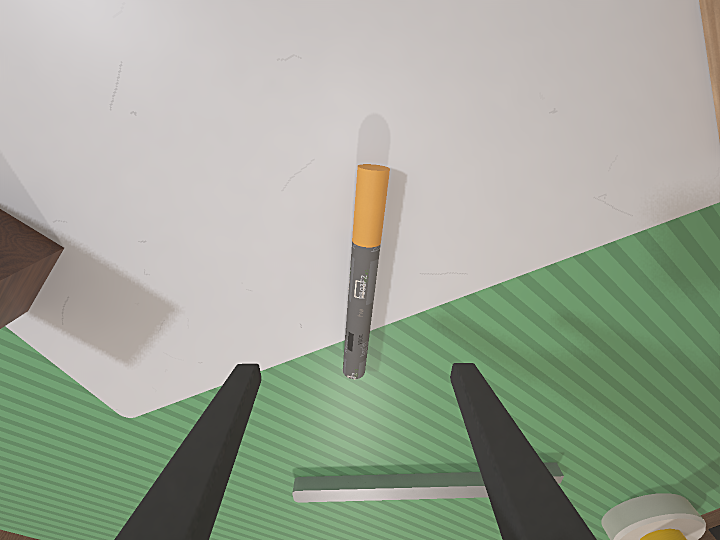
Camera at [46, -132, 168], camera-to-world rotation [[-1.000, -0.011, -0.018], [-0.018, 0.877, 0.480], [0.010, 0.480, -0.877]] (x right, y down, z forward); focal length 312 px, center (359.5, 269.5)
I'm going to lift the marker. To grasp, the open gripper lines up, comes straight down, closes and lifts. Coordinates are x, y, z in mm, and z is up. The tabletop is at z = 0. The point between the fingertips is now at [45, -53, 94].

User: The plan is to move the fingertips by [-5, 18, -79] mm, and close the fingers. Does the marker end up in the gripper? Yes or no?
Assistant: No

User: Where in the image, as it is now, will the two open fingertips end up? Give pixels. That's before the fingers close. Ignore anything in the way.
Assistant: [310, 289] and [419, 289]

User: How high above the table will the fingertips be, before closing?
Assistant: 15 mm
